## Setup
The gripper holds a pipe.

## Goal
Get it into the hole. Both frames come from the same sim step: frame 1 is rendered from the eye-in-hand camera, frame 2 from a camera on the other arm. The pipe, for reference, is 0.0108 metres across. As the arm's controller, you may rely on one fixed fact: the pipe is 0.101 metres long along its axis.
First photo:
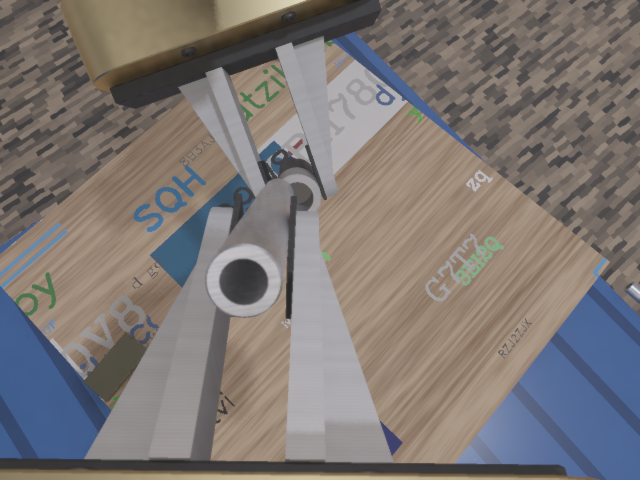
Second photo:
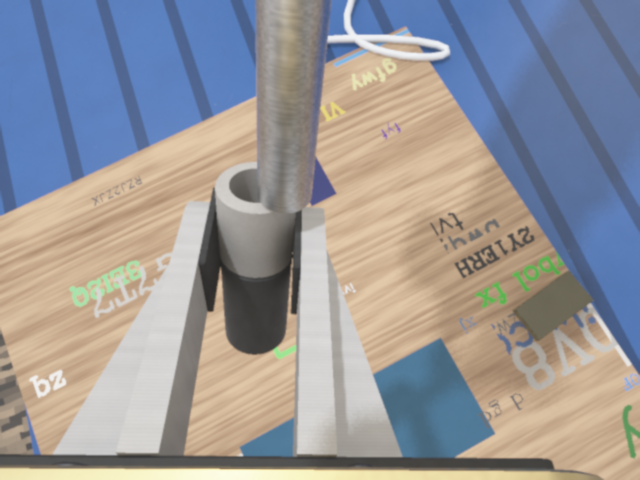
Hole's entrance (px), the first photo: (297, 198)
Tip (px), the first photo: (278, 194)
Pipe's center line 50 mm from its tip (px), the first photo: (268, 218)
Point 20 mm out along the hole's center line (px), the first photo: (297, 210)
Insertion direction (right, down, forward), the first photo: [-0.06, -0.26, 0.96]
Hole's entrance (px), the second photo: (257, 185)
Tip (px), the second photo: (284, 194)
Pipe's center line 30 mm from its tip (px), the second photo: (291, 50)
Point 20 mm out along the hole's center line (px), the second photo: (257, 96)
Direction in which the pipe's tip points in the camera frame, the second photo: [-0.10, 0.67, 0.73]
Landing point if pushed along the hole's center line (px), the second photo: (284, 198)
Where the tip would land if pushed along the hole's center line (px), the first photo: (278, 193)
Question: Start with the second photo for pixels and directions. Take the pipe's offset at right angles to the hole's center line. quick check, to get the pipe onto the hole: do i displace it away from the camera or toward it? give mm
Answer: away from the camera, 4.1 mm
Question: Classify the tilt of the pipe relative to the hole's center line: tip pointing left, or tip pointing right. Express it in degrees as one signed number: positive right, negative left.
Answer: +0.7
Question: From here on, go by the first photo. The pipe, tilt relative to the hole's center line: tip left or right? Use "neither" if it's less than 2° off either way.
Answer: neither
